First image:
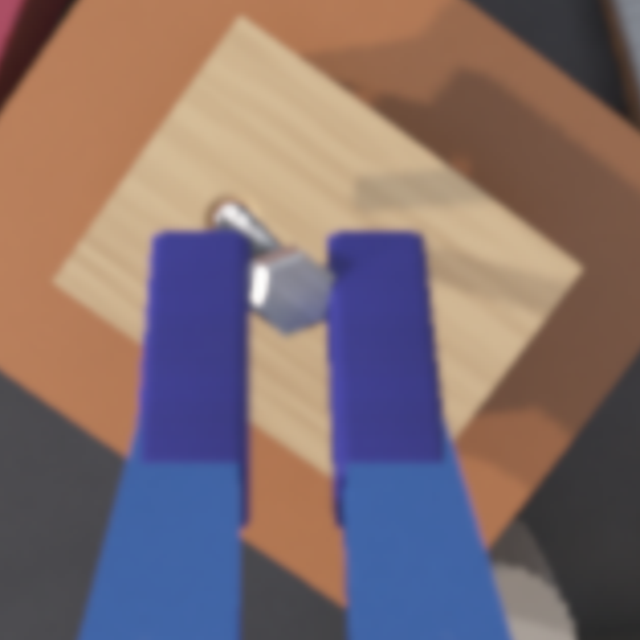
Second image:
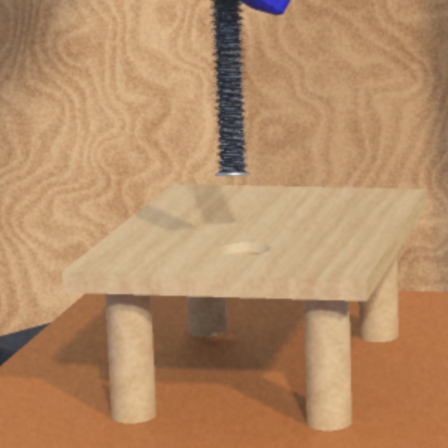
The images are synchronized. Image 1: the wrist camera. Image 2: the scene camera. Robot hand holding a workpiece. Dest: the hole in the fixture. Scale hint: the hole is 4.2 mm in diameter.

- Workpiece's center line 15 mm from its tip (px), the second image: (227, 41)
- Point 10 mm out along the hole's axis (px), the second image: (241, 162)
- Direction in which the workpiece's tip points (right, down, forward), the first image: [-0.20, -0.27, 0.94]
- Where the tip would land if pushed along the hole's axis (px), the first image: (236, 211)
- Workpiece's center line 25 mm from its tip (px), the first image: (284, 283)
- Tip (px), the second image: (232, 175)
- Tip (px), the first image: (234, 222)
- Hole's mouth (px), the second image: (244, 249)

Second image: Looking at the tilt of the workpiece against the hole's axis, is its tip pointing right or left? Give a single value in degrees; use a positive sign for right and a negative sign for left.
0.1
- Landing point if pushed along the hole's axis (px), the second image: (235, 249)
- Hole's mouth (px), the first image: (232, 220)
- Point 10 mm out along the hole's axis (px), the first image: (229, 234)

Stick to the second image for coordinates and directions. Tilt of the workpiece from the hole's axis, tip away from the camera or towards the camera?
Towards

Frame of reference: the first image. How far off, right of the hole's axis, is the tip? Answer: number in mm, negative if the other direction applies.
0.4

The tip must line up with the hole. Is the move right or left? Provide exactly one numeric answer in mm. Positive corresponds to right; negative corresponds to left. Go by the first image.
-0.4
